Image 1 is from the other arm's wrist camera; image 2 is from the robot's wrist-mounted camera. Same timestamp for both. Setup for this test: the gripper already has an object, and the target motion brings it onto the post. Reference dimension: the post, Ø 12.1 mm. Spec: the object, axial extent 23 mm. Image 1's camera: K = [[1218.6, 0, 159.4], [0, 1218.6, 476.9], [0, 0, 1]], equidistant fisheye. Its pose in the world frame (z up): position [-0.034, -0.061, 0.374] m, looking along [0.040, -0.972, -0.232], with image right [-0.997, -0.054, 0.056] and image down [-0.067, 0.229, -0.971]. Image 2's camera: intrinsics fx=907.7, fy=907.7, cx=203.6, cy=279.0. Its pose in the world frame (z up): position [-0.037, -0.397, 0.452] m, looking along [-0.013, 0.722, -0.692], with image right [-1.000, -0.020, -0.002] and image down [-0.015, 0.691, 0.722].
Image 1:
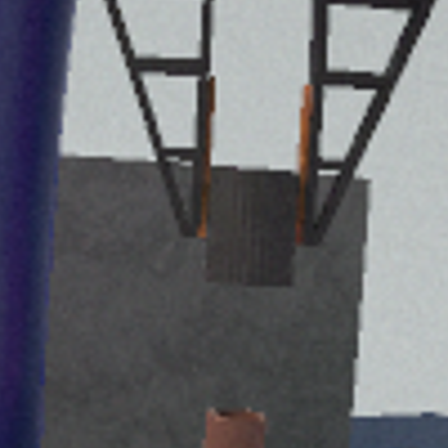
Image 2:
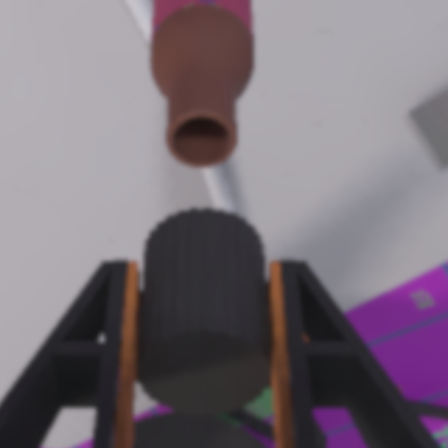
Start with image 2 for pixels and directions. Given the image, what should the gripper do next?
It's lined up and straight, so slide it straight on.
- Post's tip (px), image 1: x=236, y=414
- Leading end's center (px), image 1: x=247, y=282
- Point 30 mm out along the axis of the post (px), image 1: x=246, y=266
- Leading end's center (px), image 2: x=204, y=252
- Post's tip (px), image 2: x=201, y=140
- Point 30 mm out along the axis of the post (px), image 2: x=200, y=269
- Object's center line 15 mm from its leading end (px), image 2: x=203, y=330
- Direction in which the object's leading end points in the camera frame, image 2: [0.00, -0.72, 0.69]
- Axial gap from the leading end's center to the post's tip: 26.6 mm
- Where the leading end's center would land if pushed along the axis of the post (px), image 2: x=204, y=140
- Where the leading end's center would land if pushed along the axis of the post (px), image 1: x=239, y=414

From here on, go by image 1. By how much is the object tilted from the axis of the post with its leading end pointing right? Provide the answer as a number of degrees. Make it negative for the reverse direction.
0.1
